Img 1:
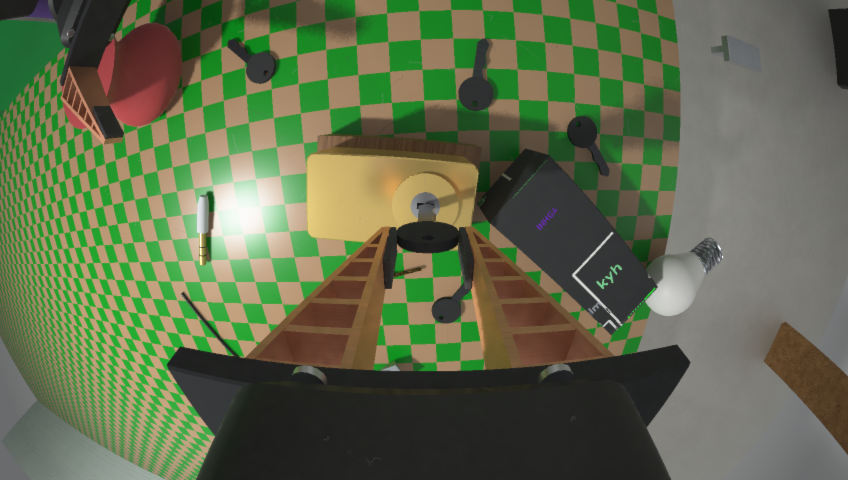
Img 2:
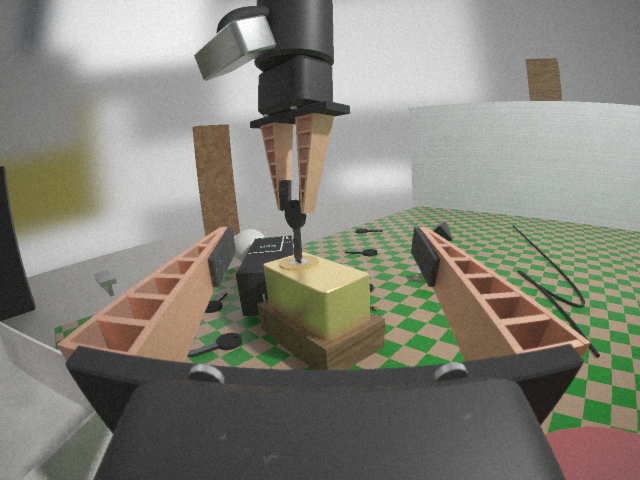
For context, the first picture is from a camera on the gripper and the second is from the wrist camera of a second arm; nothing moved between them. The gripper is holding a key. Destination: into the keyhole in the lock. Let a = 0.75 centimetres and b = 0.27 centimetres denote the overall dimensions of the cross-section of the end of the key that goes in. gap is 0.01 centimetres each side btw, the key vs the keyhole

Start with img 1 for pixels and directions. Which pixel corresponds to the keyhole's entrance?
(425, 206)

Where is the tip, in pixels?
(427, 206)

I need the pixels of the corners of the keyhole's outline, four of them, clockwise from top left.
(417, 202), (433, 204), (433, 210), (416, 208)

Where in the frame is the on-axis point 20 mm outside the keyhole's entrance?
(425, 218)

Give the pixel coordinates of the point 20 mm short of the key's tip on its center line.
(427, 220)

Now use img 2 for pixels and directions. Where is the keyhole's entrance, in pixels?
(298, 261)

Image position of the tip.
(298, 261)

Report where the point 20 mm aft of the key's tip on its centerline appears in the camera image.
(296, 236)

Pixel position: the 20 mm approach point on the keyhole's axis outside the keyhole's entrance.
(296, 236)

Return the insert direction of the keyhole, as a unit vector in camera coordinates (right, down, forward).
[0.07, 0.96, 0.26]

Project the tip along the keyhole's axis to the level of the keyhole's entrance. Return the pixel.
(298, 261)

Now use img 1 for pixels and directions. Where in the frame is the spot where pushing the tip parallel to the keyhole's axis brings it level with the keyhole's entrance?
(427, 206)

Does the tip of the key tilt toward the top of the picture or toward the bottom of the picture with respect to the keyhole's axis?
Up

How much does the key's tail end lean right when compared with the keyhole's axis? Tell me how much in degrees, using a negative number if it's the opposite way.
-0.1

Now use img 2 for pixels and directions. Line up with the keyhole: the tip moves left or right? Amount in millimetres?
0.4 mm right

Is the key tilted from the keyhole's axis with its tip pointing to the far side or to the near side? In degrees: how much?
0.9° to the near side
